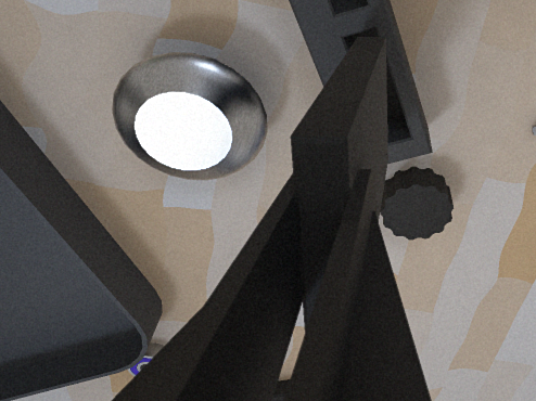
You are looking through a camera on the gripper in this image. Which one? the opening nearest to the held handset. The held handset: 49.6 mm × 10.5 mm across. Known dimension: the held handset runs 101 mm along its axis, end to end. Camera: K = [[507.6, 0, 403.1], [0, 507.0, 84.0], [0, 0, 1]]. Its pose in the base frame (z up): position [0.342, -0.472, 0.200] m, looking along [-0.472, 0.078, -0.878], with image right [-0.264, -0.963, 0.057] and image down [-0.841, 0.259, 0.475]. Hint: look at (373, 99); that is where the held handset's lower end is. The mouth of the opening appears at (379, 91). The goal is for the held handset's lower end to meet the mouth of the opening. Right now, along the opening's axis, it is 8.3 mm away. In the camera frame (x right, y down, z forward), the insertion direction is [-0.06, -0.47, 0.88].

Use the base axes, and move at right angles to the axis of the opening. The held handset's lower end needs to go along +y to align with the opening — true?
No

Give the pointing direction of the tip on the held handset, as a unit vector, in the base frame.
[-0.23, -0.03, -0.97]

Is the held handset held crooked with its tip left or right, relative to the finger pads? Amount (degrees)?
0.0°

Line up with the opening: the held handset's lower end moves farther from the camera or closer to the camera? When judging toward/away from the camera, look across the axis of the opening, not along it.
Farther

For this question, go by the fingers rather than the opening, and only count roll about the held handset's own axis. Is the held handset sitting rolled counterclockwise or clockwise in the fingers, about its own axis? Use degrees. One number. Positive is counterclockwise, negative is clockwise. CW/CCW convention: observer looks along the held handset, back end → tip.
0.0

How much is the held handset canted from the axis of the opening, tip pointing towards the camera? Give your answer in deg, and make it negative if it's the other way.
-12.6

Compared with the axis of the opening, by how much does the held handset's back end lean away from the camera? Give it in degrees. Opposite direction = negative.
-12.6

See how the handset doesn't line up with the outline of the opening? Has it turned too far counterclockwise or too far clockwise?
clockwise

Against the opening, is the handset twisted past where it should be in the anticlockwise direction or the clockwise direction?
clockwise

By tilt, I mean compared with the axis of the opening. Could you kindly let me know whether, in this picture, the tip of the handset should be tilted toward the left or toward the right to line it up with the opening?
The tip should be tilted toward the left.

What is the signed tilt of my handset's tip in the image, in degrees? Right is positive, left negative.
5.4°

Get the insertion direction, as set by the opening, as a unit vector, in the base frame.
[0.00, 0.00, -1.00]
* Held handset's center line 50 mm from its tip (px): (357, 151)
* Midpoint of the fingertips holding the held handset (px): (341, 198)
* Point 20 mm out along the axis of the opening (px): (380, 117)
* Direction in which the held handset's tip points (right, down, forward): [0.04, -0.27, 0.96]
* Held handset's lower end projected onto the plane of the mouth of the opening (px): (373, 89)
